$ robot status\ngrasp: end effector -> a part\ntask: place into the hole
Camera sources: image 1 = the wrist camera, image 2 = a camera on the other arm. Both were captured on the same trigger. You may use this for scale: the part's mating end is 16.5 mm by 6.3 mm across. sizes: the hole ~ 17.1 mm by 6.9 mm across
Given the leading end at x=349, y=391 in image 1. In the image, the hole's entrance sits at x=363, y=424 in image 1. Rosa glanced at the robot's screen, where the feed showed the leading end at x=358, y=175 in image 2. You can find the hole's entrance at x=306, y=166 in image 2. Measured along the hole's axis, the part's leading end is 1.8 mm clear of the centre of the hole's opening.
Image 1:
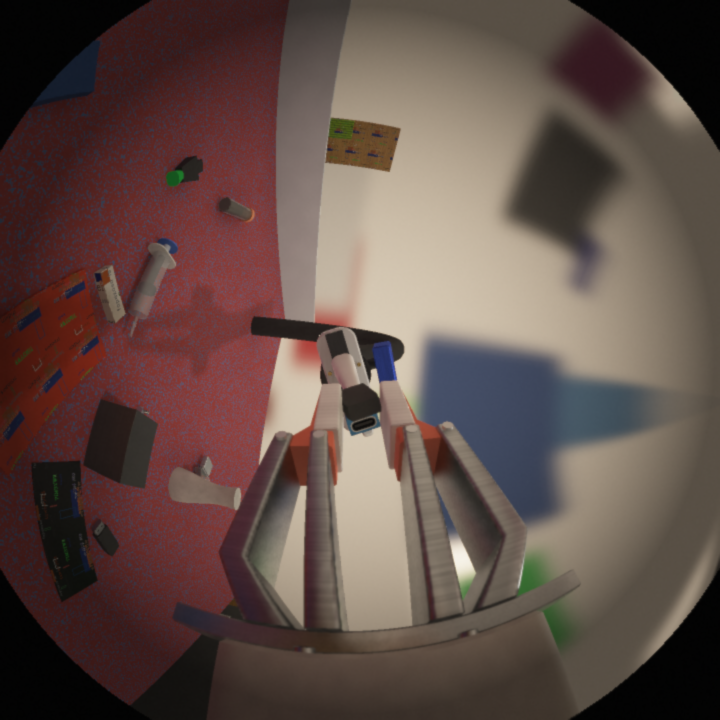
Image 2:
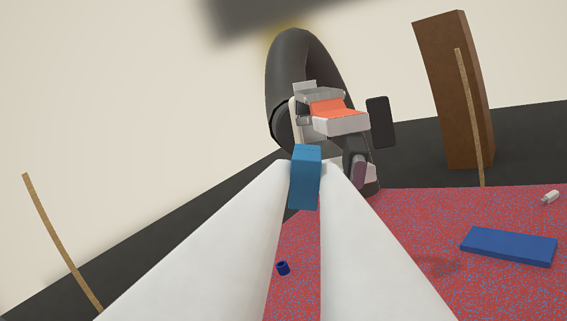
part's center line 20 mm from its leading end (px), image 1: x=356, y=399
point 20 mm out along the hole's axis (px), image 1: x=368, y=435
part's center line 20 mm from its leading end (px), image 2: x=354, y=158
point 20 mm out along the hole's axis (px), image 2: x=307, y=154
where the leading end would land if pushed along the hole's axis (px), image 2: x=359, y=176
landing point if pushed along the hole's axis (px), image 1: x=348, y=391
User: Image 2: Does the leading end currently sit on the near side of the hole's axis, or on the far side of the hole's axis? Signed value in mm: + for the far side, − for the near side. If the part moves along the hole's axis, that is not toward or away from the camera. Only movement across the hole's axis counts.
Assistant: 10
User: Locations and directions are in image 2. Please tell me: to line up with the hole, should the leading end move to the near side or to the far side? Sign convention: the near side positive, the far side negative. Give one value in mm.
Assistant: 10
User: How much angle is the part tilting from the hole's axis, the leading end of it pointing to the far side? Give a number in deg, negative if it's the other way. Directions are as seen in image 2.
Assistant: 6.8
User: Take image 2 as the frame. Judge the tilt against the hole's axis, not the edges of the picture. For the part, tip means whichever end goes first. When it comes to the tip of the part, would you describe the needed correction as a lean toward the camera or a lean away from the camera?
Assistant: Toward
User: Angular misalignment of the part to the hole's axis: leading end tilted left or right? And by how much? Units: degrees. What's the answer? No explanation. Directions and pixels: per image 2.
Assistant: 1.5° left
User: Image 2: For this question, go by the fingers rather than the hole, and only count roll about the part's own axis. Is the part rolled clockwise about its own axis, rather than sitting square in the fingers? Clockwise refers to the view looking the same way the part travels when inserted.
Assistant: no
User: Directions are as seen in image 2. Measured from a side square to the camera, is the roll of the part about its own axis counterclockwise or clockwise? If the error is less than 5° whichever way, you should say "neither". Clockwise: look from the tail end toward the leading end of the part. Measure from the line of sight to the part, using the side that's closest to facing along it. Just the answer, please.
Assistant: counterclockwise
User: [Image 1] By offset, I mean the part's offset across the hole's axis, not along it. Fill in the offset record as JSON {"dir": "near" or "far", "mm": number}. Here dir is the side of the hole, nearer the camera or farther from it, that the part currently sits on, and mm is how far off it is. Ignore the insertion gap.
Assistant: {"dir": "near", "mm": 27}
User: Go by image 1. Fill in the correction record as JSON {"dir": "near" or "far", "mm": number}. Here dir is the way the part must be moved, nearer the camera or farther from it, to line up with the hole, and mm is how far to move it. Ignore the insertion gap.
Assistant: {"dir": "far", "mm": 27}
